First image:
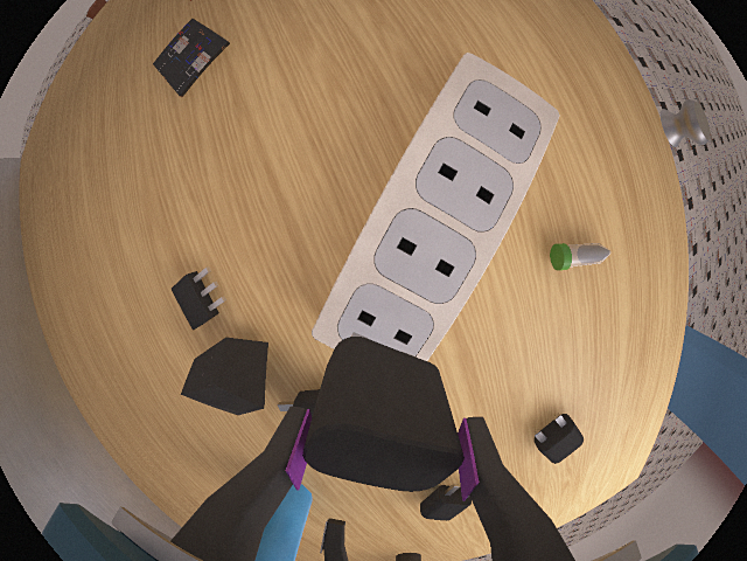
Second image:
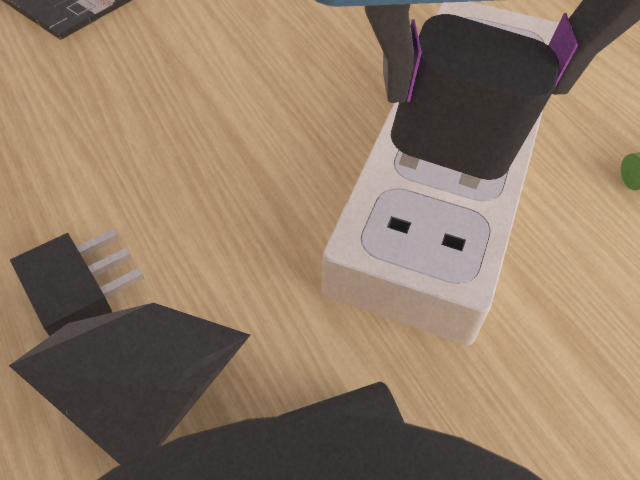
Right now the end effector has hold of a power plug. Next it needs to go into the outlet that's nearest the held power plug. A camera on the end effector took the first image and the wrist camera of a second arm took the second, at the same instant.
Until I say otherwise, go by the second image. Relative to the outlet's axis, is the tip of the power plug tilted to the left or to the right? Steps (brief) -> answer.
Tip at (438, 173)
50 mm back along its center line: (481, 69)
If it were straight, that would be at (468, 57)
The difference has a component of 16.2 px to the right
At about 3.52 px/mm, that's 16.2 / 3.52 = 4.6 mm
Its rear end leans asin(4.6 / 50) = 5° that way, so its tip points to the left
Answer: Left
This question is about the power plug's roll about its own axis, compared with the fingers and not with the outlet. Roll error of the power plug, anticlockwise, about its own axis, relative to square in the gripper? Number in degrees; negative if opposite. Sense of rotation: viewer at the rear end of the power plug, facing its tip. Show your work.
Across its tip, its midline runs from (399, 161) to (476, 185)
Square in the fingers, that would run from (398, 174) to (476, 172)
So it's rolled about 24° clockwise
Answer: -24
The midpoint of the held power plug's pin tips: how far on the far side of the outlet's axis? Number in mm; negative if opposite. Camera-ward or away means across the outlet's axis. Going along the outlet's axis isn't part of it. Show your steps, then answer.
The second image: tip at (438, 173), outlet at (426, 233)
The first image: tip at (383, 347), outlet at (385, 327)
Let g be the gap along the axis, d the offset away from the second image's camera, and s the offset to the right in the second image
s ≈ -1.4 mm
In the second image it looks 21.6 mm out along the axis: 0.62 g + 0.79 d = 21.6
In the first image it looks 8.3 mm out along the axis: 0.39 g - 0.87 d + 0.31 s = 8.3
Solving: g = 30.3 mm, d = 3.6 mm
Answer: 3.6
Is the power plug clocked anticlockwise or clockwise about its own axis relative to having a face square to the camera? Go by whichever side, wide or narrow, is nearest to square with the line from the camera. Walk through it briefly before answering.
Across its tip, its midline runs from (399, 161) to (476, 185)
Square to the camera, that would run from (400, 158) to (475, 188)
So it's rolled about 5° anticlockwise
Answer: Anticlockwise
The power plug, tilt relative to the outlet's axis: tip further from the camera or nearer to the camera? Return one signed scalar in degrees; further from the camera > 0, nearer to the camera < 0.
4
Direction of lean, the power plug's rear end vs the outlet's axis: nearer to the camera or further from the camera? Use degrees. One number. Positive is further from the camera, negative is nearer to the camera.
-4
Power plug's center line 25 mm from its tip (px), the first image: (383, 388)
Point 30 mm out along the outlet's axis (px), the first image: (382, 355)
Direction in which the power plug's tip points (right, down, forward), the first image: [0.01, -0.33, 0.95]
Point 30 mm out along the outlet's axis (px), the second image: (439, 182)
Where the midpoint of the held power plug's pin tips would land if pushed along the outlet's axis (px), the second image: (424, 225)
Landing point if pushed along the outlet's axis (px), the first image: (385, 321)
